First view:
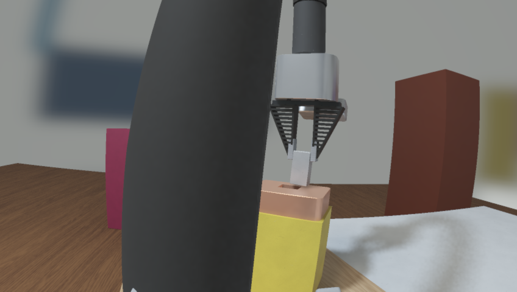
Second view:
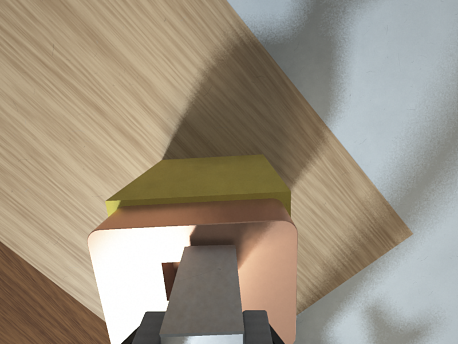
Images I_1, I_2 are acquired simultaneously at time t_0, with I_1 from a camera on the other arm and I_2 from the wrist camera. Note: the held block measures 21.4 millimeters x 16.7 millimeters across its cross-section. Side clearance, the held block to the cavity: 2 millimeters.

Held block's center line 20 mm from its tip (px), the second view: (207, 297)
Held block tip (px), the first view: (299, 184)
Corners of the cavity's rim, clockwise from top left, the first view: (277, 186), (282, 184), (301, 186), (297, 189)
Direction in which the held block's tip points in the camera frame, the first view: [-0.10, 0.99, 0.05]
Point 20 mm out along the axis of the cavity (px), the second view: (183, 318)
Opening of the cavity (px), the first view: (289, 186)
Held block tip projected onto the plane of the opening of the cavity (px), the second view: (211, 258)
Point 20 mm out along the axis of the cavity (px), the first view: (291, 170)
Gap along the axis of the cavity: 2.6 mm
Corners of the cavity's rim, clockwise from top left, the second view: (160, 262), (218, 259), (221, 298), (166, 301)
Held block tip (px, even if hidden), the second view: (210, 262)
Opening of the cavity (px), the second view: (191, 280)
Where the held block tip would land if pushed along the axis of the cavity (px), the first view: (299, 186)
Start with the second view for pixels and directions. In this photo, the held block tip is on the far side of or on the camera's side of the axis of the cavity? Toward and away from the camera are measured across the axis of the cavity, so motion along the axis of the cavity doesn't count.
Camera's side
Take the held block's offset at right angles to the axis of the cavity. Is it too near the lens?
Yes
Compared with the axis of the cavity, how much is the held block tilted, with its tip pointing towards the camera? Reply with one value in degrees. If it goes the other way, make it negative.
-1
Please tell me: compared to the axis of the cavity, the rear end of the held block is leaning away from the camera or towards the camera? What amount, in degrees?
1° towards
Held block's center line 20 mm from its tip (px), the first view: (301, 168)
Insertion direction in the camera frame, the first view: [-0.06, 1.00, 0.05]
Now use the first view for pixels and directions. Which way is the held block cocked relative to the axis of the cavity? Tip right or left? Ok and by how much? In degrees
2° left
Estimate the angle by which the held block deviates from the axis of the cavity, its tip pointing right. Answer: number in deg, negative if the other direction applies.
-2
